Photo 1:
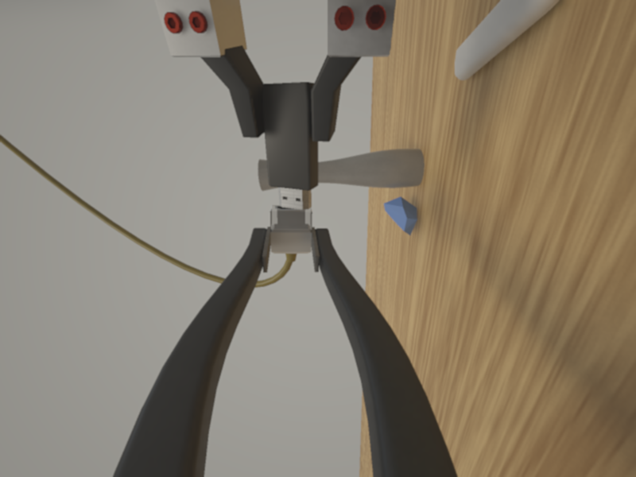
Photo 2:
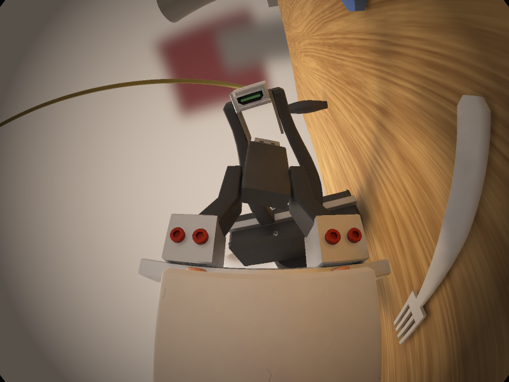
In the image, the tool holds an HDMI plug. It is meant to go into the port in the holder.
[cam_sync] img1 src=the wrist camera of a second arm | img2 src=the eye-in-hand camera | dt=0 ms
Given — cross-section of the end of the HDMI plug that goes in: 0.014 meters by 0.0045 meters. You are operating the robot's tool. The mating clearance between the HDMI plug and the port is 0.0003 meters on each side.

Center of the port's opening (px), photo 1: (291, 207)
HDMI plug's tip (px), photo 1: (294, 207)
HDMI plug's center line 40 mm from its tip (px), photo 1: (289, 102)
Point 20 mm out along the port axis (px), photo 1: (291, 168)
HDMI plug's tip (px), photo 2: (266, 142)
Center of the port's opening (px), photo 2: (250, 98)
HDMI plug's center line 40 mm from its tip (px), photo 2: (265, 188)
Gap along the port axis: 7.3 mm
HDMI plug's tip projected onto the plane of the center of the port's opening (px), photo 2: (266, 138)
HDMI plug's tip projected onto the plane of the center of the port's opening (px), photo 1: (294, 223)

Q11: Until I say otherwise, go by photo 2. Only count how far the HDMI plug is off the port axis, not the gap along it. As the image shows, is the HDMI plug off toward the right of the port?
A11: Yes

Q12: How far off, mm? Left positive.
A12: -10.3 mm

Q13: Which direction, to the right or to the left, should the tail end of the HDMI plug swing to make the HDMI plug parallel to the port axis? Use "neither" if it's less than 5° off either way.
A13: neither

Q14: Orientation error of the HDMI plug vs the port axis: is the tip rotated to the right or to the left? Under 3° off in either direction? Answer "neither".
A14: neither

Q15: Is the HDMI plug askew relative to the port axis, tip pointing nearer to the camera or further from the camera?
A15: Nearer

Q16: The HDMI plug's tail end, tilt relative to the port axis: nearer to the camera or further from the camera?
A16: Further

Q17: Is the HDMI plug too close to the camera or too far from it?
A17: Too far

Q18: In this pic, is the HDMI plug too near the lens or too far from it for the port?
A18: Too far

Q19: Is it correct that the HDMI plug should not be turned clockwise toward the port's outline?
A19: Yes

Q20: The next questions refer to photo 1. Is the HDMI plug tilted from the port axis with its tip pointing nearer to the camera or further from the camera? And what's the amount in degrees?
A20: Further, 3.7°

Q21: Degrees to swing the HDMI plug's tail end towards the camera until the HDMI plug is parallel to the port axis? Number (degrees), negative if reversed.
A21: -3.7
